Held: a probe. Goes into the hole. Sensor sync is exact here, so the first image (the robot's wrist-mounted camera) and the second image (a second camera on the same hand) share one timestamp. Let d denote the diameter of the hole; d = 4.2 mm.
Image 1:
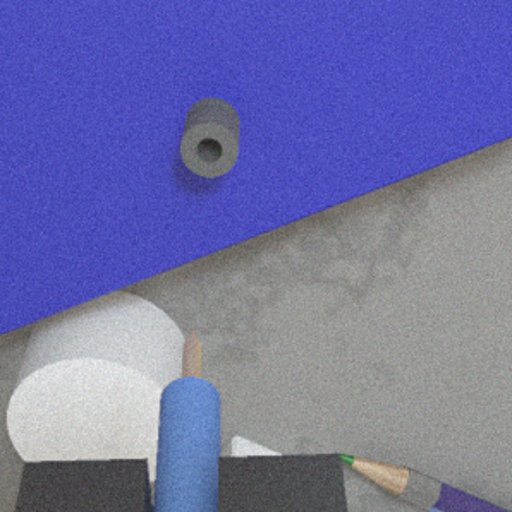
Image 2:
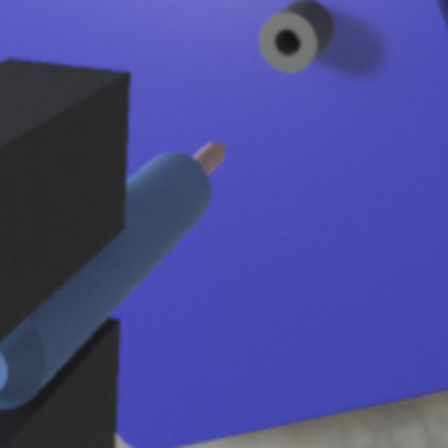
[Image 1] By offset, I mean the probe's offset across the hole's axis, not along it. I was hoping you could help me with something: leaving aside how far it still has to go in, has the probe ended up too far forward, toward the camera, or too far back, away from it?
back
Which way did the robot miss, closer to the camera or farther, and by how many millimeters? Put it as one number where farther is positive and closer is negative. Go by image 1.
+5.9 mm
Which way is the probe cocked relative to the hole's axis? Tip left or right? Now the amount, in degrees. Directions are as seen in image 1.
Left, 3°
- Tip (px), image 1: (192, 329)
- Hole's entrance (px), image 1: (209, 150)
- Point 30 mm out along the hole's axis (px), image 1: (198, 241)
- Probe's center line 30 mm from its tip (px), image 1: (188, 480)
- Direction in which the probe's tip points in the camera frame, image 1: [-0.03, -0.68, 0.73]
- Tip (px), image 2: (224, 143)
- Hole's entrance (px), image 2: (287, 42)
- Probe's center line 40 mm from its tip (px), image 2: (62, 294)
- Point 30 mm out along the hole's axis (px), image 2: (218, 99)
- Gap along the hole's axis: 43.7 mm
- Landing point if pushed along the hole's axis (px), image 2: (324, 48)
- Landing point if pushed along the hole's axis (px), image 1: (208, 184)
